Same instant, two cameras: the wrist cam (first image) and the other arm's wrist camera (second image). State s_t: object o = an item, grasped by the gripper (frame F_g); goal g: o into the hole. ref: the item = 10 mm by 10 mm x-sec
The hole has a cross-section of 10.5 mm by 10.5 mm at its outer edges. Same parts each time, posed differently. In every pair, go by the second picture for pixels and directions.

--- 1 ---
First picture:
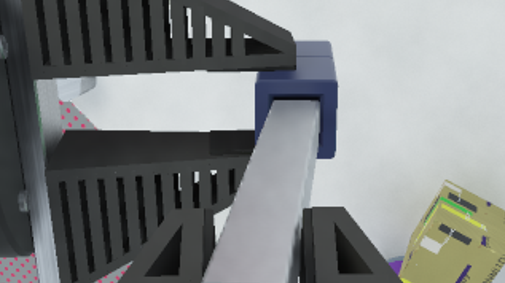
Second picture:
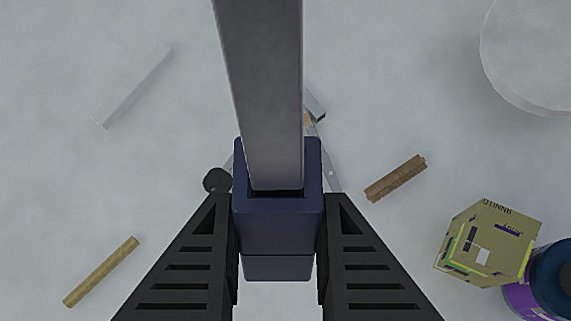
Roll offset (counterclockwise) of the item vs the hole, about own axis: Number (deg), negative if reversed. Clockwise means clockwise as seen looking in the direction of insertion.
0
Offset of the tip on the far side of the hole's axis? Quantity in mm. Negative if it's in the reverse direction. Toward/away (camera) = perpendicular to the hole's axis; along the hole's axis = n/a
0.0
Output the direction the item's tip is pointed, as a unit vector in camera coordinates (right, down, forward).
[0.05, 0.33, 0.94]

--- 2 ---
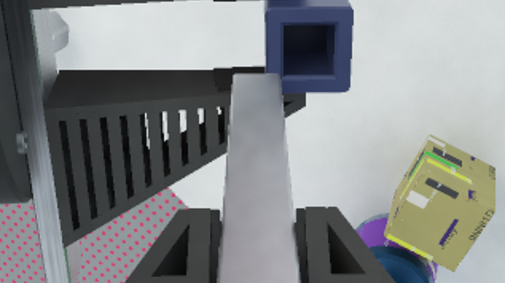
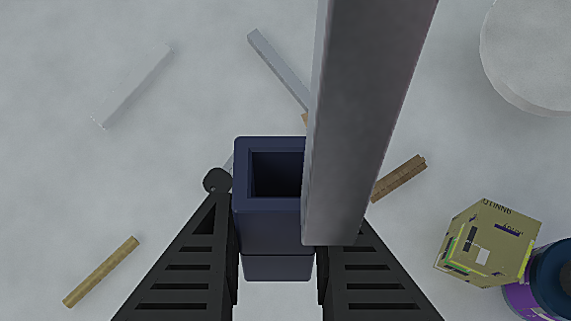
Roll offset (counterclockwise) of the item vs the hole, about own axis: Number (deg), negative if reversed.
0
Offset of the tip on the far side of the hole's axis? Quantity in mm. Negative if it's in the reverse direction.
-9.9
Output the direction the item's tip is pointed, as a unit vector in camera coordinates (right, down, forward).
[0.00, 0.39, 0.92]
